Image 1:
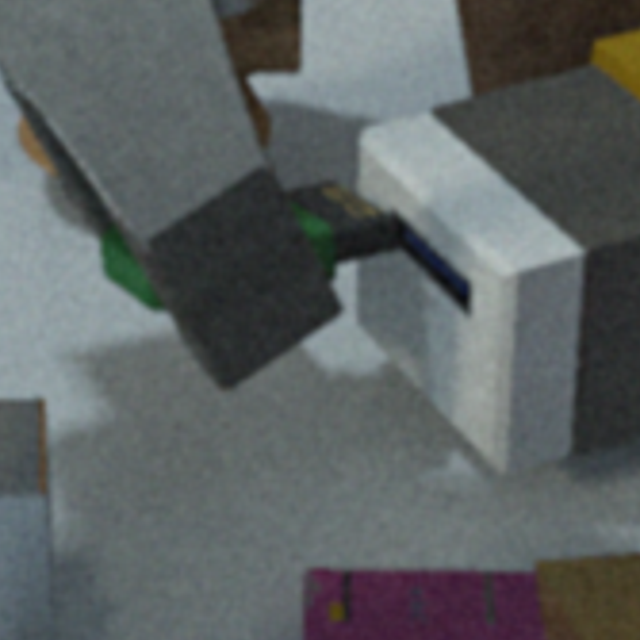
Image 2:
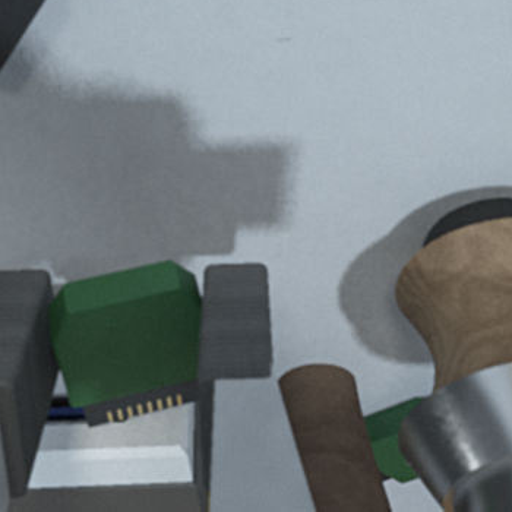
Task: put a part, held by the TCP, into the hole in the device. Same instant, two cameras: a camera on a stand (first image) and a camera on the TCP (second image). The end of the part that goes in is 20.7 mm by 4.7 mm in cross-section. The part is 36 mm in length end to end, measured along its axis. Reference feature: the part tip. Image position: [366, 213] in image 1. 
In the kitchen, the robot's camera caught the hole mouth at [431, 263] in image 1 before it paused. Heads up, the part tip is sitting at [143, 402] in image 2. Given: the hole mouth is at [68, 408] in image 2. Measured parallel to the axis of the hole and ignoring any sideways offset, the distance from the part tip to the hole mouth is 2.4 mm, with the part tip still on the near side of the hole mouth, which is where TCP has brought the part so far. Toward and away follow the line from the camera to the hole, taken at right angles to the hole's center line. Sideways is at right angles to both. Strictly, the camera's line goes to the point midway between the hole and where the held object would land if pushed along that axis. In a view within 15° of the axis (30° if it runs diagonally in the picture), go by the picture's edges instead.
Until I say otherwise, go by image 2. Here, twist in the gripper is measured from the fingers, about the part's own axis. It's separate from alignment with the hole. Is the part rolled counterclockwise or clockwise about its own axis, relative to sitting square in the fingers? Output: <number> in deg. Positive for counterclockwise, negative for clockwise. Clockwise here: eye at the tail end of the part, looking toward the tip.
14

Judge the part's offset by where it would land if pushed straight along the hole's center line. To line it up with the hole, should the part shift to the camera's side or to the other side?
the other side

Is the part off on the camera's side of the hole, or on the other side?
the camera's side

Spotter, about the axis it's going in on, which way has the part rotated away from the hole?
Counterclockwise

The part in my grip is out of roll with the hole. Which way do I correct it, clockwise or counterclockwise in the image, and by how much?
Clockwise, by 14°.

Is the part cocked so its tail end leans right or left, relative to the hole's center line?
right

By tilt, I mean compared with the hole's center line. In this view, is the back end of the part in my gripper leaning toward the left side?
No
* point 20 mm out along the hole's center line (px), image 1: [300, 299]
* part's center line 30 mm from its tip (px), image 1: [167, 263]
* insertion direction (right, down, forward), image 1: [0.87, -0.24, 0.42]
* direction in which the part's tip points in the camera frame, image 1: [0.89, -0.23, 0.40]
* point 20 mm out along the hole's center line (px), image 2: [47, 350]
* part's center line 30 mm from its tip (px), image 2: [125, 308]
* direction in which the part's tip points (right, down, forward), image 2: [0.03, 0.70, 0.71]
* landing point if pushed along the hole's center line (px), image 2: [145, 409]
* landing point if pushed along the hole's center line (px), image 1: [381, 209]
